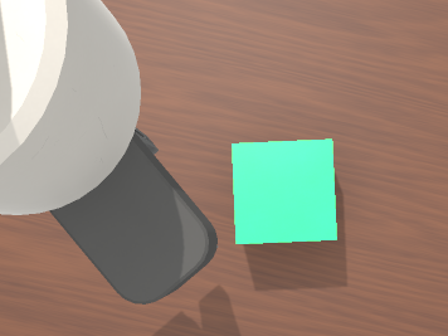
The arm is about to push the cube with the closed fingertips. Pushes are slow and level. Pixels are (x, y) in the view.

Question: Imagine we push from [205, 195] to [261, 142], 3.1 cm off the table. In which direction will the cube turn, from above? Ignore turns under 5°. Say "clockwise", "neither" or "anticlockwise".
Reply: clockwise
